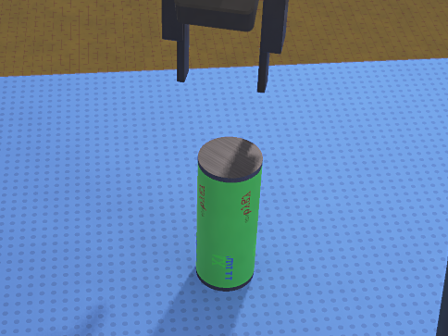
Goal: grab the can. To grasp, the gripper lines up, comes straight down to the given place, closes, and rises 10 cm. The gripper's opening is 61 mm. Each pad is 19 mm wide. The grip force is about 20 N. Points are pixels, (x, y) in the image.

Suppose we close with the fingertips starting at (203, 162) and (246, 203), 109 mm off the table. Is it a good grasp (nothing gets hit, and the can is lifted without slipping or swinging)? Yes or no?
Yes
